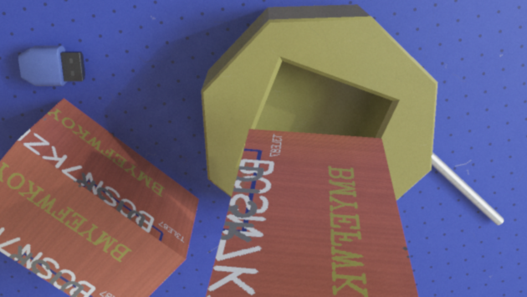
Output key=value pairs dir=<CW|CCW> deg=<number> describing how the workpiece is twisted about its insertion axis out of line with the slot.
dir=CCW deg=19
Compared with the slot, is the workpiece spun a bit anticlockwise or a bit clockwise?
anticlockwise
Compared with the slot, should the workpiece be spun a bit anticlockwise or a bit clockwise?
clockwise
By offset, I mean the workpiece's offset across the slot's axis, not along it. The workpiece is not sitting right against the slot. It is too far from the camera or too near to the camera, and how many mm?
Too far from the camera, by 5.8 mm.
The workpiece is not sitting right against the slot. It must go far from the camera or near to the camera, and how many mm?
Near to the camera, by 5.8 mm.
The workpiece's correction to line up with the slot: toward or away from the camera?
Toward
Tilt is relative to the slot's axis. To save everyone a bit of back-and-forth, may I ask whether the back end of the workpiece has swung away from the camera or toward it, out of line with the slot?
Away
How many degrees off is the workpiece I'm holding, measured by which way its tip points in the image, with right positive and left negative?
7°
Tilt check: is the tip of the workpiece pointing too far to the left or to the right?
right
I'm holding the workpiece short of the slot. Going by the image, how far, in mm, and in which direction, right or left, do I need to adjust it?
6.8 mm, right
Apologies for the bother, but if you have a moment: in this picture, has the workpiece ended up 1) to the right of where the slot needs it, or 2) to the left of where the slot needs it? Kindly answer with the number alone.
2
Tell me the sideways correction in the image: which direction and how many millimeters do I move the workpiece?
Right, 6.8 mm
